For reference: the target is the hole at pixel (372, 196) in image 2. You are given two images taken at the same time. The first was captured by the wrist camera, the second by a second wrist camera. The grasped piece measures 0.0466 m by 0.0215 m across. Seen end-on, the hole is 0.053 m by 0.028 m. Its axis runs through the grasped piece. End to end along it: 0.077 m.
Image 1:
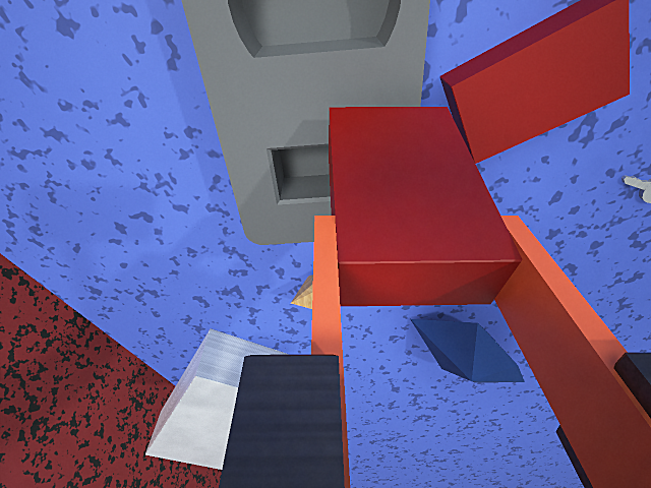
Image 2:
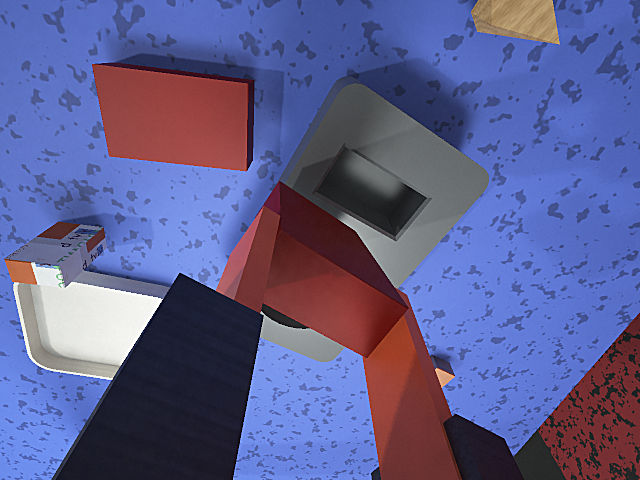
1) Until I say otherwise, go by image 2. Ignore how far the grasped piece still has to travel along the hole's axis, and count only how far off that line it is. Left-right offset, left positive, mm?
35.8 mm

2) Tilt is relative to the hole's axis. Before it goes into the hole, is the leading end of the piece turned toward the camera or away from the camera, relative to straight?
away

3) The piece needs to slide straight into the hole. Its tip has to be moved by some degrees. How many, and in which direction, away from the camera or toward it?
9 degrees, toward the camera.

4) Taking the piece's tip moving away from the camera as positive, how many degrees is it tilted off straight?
9°

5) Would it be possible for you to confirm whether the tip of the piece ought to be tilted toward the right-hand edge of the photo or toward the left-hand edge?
It ought to be tilted toward the right-hand edge.

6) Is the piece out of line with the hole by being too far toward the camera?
No

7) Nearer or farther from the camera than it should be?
farther

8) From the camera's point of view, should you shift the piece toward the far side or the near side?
The near side

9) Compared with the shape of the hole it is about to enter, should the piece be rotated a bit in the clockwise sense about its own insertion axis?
No

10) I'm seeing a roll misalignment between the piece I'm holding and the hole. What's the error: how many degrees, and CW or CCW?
4° CW
